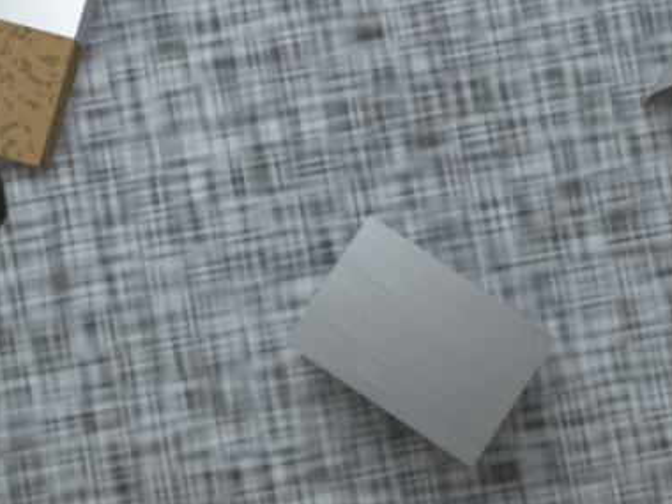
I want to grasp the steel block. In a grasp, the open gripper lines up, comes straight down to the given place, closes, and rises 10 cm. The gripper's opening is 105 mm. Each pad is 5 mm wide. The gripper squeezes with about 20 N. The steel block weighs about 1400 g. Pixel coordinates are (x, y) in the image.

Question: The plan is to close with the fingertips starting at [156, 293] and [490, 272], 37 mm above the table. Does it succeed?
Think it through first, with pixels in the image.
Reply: Way in: clear.
The fingers overlap it by 27 mm from their tips.
They meet a corner or a slope.
That's too steep for friction to hold.
Answer: No
